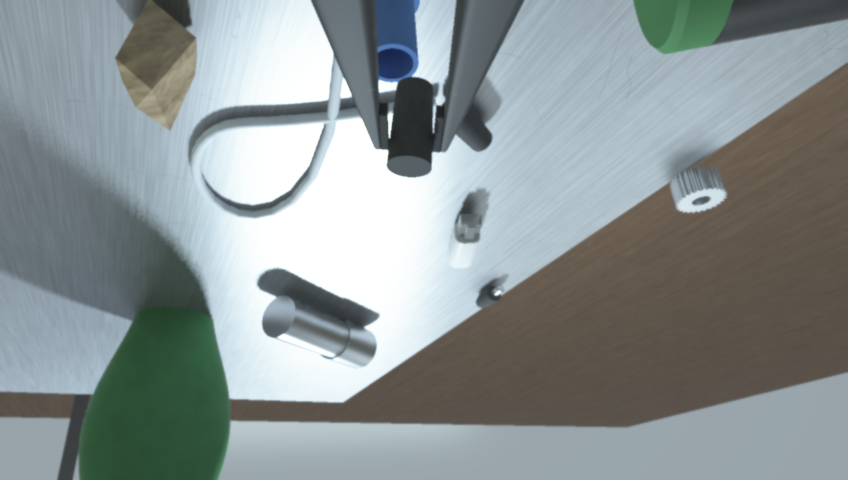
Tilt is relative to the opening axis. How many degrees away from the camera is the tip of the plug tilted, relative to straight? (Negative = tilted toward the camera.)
-6°
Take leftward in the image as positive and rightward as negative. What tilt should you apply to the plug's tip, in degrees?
7°
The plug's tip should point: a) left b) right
a
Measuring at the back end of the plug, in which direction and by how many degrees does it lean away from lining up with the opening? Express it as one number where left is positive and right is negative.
+7°
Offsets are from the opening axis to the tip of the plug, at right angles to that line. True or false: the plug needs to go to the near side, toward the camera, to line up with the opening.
True
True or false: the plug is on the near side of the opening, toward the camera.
False
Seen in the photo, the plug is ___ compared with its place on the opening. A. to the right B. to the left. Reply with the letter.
A
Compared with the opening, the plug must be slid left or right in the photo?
Left
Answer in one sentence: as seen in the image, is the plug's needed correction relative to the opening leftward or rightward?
Its needed correction is leftward.
